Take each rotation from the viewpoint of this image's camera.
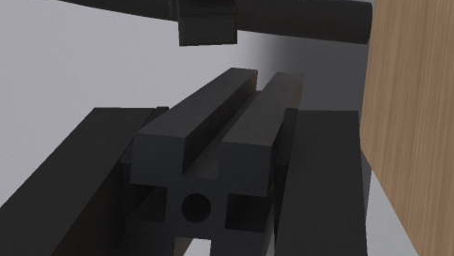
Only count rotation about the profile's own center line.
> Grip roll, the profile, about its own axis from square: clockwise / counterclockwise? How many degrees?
5° clockwise
